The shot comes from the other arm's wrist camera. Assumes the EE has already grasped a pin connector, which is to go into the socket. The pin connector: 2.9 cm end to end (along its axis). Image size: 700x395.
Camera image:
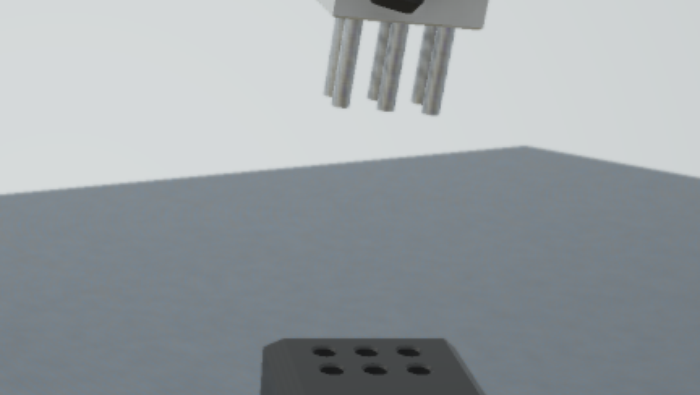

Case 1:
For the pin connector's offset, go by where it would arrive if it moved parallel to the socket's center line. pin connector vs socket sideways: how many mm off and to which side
1.6 mm, left
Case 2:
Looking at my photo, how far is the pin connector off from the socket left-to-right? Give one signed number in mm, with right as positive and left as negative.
-1.6 mm
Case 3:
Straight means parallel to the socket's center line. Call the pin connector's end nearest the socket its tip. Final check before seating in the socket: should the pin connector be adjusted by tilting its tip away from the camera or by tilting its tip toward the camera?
It should be adjusted by tilting its tip 2° away from the camera.
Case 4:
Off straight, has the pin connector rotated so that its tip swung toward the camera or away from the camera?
Toward the camera
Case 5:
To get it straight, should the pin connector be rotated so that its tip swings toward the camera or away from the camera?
Away from the camera
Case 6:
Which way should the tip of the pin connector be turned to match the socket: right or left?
Right
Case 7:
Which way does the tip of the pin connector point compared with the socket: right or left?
Left
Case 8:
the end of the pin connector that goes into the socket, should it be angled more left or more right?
right
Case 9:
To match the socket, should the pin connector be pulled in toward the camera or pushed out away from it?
Pulled in
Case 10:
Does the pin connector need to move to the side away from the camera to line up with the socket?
No
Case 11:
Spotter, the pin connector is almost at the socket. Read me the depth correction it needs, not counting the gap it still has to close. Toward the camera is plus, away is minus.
+4.2 mm
